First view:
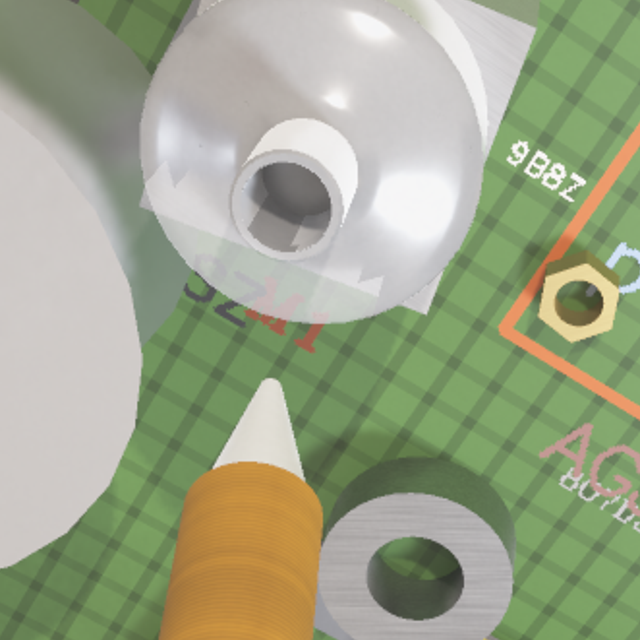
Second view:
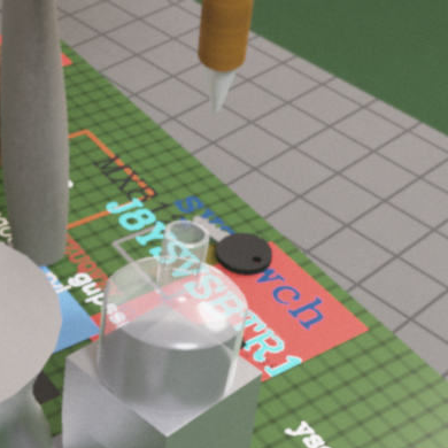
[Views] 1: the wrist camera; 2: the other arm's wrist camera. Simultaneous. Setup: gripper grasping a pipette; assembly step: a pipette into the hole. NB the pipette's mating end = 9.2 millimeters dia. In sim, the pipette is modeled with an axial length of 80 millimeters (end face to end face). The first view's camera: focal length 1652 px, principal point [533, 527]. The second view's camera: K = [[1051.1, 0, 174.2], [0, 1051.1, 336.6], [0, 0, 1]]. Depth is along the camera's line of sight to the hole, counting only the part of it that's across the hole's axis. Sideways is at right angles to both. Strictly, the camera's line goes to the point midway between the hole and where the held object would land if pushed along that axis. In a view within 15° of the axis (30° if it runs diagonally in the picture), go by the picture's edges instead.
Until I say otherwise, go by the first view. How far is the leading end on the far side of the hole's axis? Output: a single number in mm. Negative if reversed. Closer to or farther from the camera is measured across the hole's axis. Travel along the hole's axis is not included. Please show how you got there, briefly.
The first view: leading end at [271, 386], hole at [286, 207]
The second view: leading end at [215, 109], hole at [186, 232]
Let g be the gap along the axis, d the offset away from the first view's camera, and s the offset to the right in the first view
s ≈ 6.0 mm
In the first view it looks 14.4 mm out along the axis: 0.28 g + 0.96 d - 0.06 s = 14.4
In the second view it looks 31.0 mm out along the axis: 0.82 g - 0.41 d - 0.39 s = 31.0
Solving: g = 42.2 mm, d = 3.1 mm
So: 3.1

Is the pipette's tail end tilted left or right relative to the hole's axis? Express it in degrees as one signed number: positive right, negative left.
9

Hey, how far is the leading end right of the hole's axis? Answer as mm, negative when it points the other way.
6.0

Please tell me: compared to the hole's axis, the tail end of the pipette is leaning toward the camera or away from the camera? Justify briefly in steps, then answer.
If it were straight, the pipette would be seen about 22° from end-on
It's seen about 37° from end-on
Its tail end leans 37 - 22 = 15° away from the camera, so its leading end points toward the camera
So: away
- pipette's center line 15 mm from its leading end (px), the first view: [256, 496]
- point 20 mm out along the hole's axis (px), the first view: [259, 256]
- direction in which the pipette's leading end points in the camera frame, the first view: [-0.04, -0.66, 0.75]
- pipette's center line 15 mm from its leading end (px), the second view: [220, 62]
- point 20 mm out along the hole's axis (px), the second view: [197, 171]
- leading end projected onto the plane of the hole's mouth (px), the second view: [192, 247]
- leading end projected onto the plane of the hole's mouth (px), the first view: [323, 257]

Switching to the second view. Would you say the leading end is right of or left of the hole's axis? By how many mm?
right, 2.2 mm

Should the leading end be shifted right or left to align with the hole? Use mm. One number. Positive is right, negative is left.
-2.2
